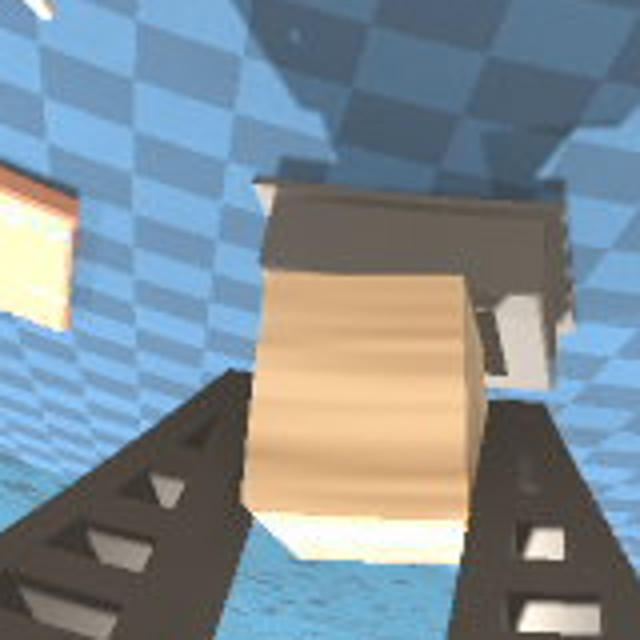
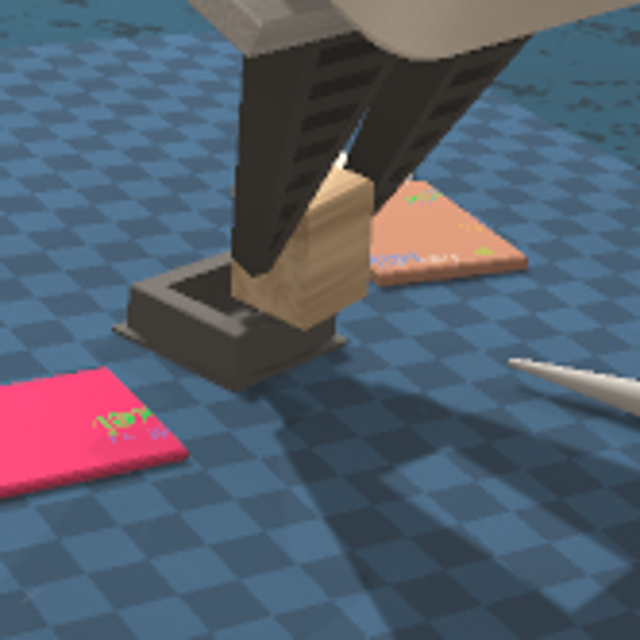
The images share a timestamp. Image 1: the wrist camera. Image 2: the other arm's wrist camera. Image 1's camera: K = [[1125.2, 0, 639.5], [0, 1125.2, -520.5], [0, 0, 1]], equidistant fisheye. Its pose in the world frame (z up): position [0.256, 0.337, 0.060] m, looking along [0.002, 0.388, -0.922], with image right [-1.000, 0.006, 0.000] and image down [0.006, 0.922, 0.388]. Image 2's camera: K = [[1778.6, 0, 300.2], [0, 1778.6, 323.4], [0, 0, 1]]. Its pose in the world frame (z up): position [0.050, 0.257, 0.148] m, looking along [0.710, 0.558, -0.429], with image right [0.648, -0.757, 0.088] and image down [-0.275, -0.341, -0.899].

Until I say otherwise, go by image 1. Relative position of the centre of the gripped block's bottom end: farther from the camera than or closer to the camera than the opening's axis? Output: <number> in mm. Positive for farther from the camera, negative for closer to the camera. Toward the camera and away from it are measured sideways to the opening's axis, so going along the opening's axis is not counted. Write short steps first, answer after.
Image 1: leading end at (380, 311), opening at (414, 339)
Image 2: leading end at (300, 298), opening at (234, 289)
Let g be the gap along the axis, d the offset away from image 1's camera, and s the offset to the right in image 1
s ≈ -3.7 mm
In image 1 it looks -2.2 mm out along the axis: 0.92 g + 0.38 d + 0.01 s = -2.2
In image 2 it looks 12.0 mm across the axis (right is positive): -0.6 d - 0.8 s = 12.0
Solving: g = 3.9 mm, d = -15.1 mm
=> -15.1

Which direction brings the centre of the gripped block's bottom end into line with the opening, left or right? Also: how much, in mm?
right, 3.7 mm

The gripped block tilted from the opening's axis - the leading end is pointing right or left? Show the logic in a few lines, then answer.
Leading end at (380, 311)
20 mm back along its center line: (374, 502)
If it were straight, that would be at (350, 501)
The difference has a component of 23.9 px right
At about 12.13 px/mm, that's 23.9 / 12.13 = 2.0 mm
Its back end leans asin(2.0 / 20) = 6° that way, so its leading end points left
=> left

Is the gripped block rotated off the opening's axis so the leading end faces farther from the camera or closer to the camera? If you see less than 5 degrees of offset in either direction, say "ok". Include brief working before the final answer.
Leading end at (380, 311)
20 mm back along its center line: (374, 502)
If it were straight, that would be at (350, 501)
The difference has a component of 1.7 px closer to the camera
At about 2.51 px/mm, that's 1.7 / 2.51 = 0.7 mm
Its back end leans asin(0.7 / 20) = 2° that way, so its leading end points farther from the camera
=> ok
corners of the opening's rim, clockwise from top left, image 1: (311, 294), (494, 312), (508, 376), (344, 360)
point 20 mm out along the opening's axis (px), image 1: (391, 506)
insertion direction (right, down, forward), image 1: [0.00, -0.39, 0.92]
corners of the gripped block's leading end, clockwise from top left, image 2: (236, 298), (296, 267), (363, 297), (304, 330)
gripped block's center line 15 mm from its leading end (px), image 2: (302, 224)
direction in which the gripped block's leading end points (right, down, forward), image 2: [-0.03, 0.86, 0.51]
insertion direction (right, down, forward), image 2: [-0.09, 0.90, 0.43]
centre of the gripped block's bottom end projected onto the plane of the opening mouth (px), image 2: (298, 317)
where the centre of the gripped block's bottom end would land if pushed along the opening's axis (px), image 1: (385, 277)

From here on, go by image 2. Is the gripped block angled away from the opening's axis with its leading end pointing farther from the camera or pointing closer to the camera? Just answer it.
farther
